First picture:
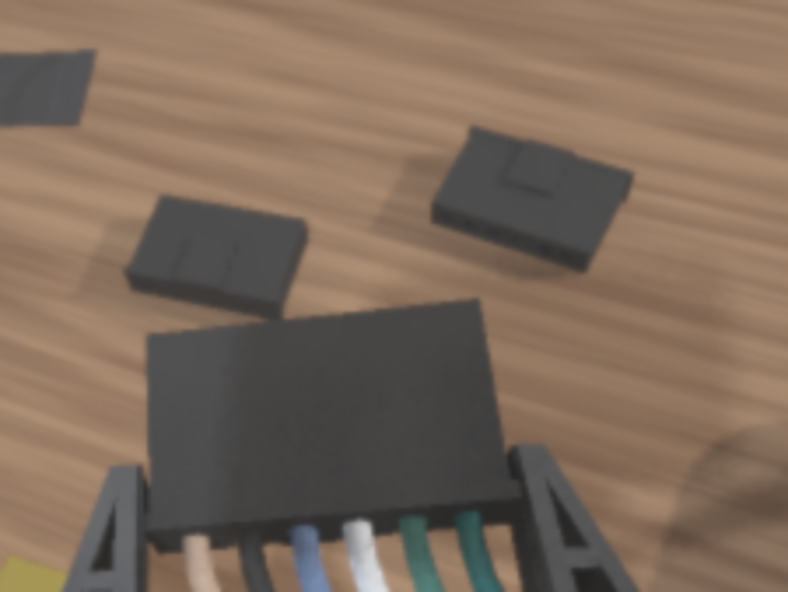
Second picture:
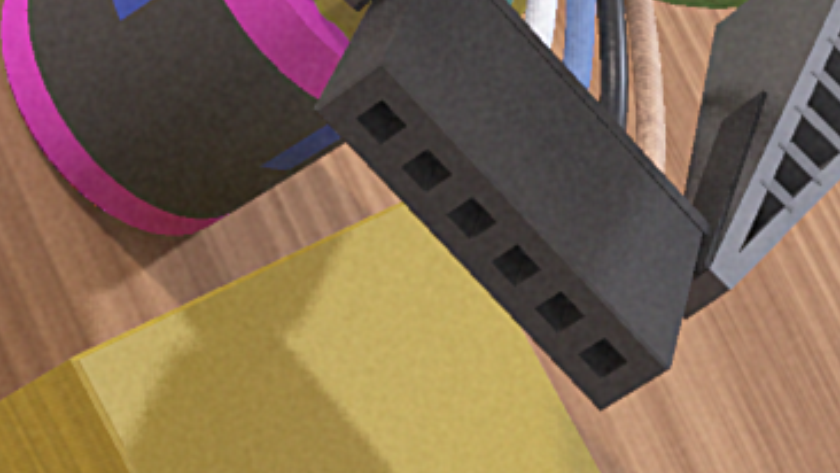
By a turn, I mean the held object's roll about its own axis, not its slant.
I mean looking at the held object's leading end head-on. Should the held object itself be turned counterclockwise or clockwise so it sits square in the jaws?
counterclockwise

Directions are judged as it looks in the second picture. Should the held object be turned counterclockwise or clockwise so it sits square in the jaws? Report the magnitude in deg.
counterclockwise, 5°
